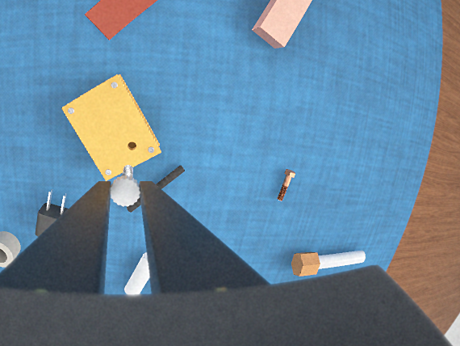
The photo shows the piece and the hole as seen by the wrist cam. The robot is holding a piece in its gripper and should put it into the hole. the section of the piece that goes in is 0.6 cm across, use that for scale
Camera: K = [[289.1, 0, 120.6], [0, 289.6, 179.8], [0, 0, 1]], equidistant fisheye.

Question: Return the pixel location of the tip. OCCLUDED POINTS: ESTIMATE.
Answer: [128, 169]

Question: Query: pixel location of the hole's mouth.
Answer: [132, 146]

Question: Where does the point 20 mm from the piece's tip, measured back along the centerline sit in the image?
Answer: [126, 181]

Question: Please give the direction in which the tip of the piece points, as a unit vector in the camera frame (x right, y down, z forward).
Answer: [0.07, -0.35, 0.93]

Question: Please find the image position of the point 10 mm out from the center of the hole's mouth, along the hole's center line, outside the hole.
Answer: [131, 149]

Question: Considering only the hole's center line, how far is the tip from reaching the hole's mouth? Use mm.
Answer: Unclear when looking along the axis: probably 21 to 42 mm. A look from the side would help.

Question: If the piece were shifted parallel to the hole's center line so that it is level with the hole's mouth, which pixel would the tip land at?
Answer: [131, 151]

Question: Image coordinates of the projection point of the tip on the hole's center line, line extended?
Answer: [129, 162]

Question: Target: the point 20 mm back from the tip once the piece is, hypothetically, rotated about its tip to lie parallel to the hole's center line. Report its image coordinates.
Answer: [126, 181]

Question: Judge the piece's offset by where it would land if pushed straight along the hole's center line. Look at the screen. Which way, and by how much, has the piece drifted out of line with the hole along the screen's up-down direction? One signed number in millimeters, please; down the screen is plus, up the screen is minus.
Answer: +4.2 mm

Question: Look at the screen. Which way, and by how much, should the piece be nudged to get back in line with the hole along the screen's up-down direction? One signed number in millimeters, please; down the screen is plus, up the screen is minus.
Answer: -4.2 mm
